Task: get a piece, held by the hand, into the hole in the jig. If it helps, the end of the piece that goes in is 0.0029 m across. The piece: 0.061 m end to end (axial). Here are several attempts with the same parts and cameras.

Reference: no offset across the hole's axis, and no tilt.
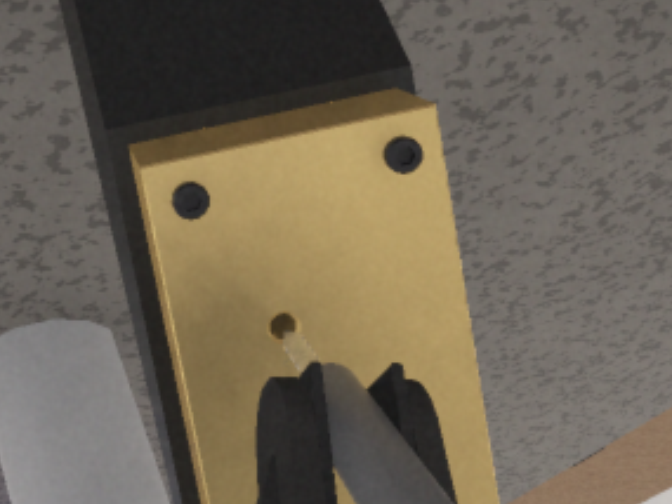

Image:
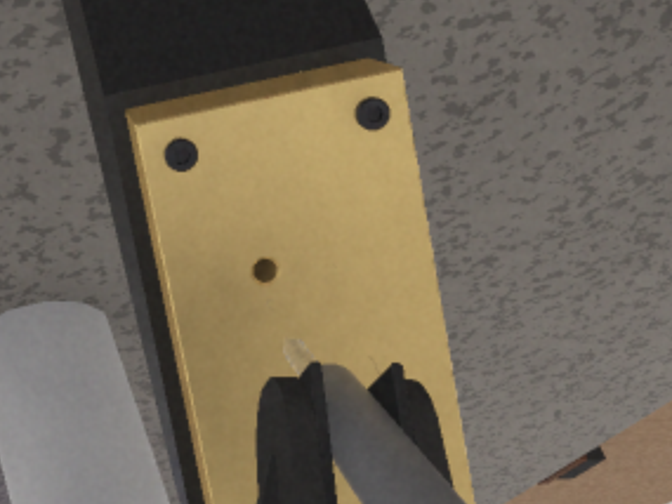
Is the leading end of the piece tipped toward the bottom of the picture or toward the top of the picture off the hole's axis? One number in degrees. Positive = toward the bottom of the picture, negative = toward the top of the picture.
2
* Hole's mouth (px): [265, 271]
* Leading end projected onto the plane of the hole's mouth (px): [258, 299]

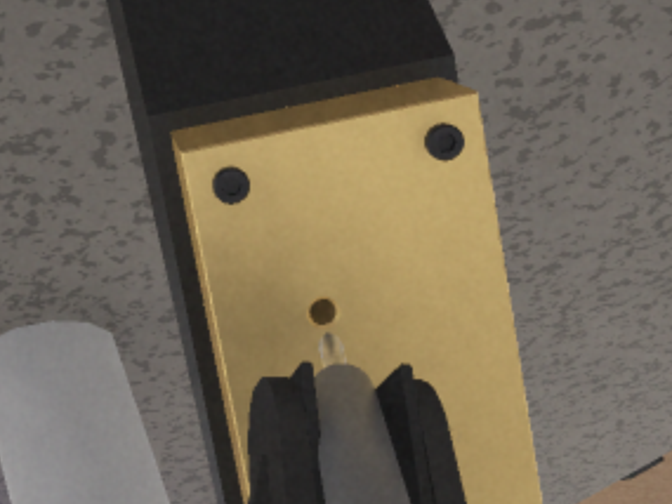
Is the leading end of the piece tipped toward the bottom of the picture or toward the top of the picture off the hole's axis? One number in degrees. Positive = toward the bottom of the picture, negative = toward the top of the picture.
0
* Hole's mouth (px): [323, 313]
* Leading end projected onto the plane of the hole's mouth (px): [323, 326]

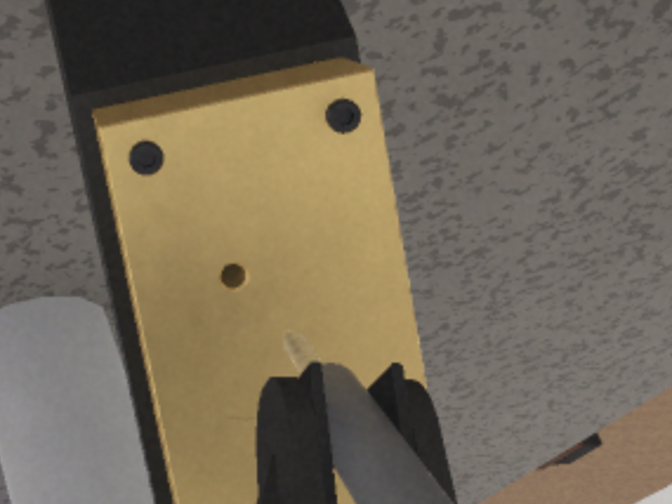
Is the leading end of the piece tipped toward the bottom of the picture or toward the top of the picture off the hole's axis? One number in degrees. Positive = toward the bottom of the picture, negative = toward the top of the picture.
0
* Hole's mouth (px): [233, 277]
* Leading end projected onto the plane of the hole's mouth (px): [264, 298]

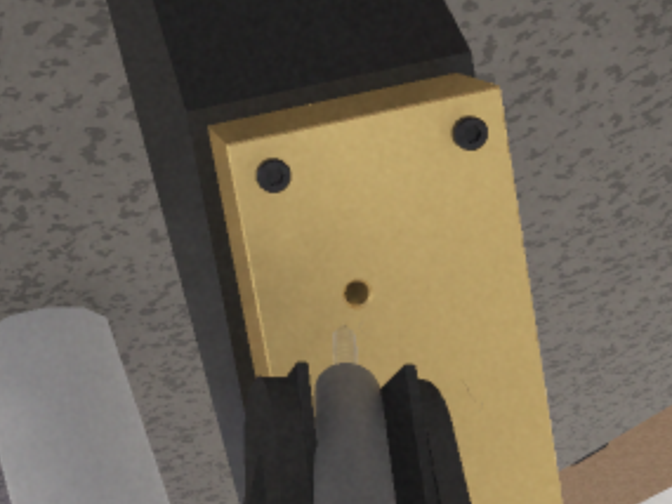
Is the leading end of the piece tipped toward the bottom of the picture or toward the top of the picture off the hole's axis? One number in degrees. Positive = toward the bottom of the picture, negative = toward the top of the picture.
-3
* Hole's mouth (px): [358, 294]
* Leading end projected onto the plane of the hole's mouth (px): [318, 294]

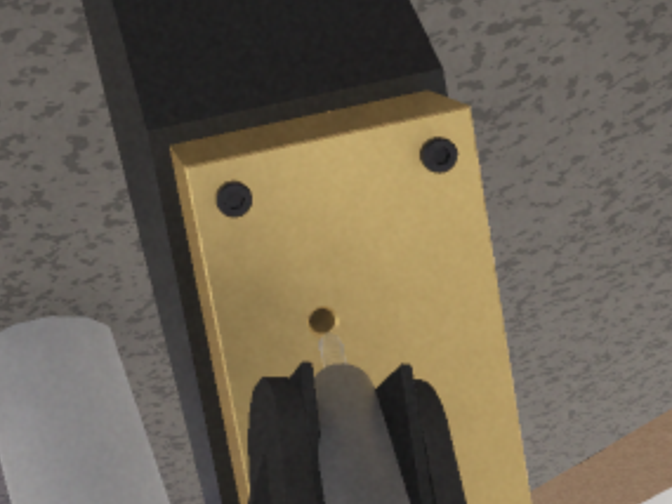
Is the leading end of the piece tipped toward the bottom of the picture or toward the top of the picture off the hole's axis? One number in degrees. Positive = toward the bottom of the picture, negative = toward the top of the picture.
0
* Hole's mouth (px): [322, 322]
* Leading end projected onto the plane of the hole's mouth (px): [315, 317]

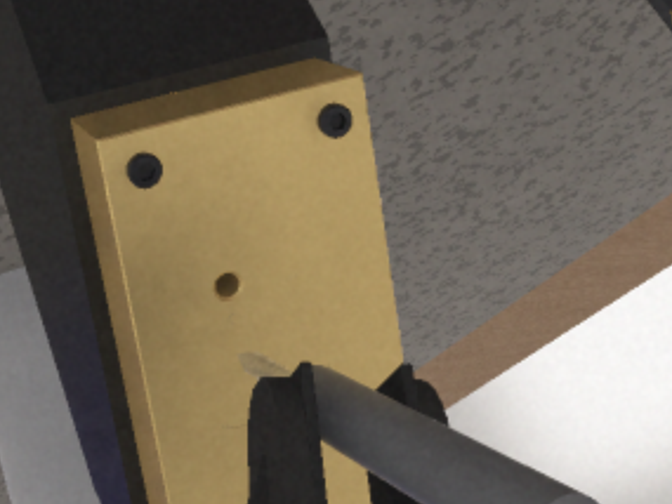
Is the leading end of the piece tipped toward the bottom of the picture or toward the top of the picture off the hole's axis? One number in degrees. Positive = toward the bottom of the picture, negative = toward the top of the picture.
9
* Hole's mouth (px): [228, 286]
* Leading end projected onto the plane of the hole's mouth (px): [206, 321]

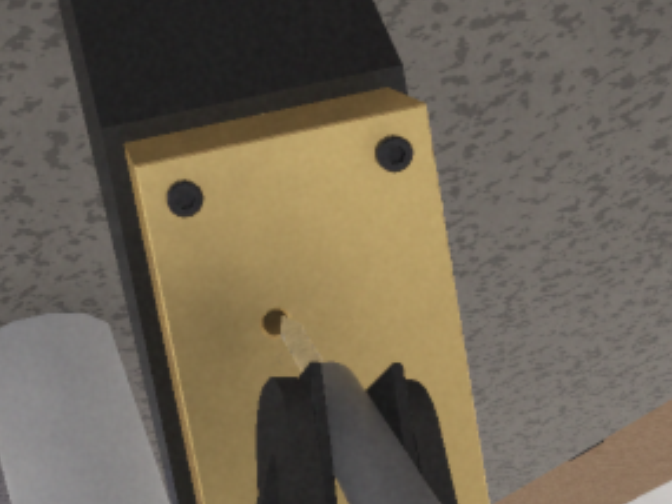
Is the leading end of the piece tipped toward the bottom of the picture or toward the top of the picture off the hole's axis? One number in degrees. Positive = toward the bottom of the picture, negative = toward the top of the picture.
-4
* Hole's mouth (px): [276, 323]
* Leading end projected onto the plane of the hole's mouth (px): [277, 308]
